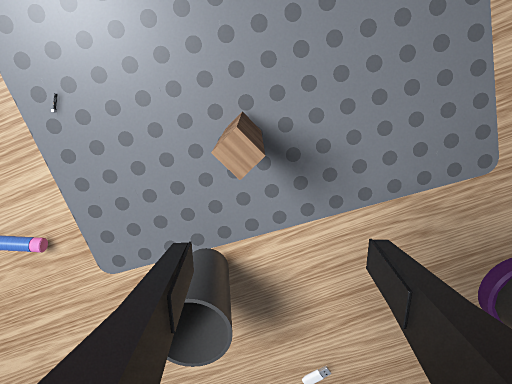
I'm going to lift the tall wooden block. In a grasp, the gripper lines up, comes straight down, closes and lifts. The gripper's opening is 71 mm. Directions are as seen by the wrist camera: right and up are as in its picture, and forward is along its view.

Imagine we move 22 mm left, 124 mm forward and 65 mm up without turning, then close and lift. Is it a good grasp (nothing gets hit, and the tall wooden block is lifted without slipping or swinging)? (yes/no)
yes

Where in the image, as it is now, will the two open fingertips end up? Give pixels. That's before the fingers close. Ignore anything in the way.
[195, 142] and [285, 141]

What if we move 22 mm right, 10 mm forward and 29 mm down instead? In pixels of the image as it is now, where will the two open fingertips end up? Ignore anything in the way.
[246, 318] and [409, 315]

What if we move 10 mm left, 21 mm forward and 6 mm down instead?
[180, 259] and [331, 257]

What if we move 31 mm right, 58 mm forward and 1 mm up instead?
[265, 236] and [386, 234]

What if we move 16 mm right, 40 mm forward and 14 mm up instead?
[237, 214] and [371, 212]

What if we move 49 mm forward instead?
[210, 239] and [337, 237]

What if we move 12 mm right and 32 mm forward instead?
[229, 244] and [370, 241]

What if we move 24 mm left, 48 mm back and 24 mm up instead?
[63, 202] and [338, 198]

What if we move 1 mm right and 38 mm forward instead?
[209, 242] and [345, 240]
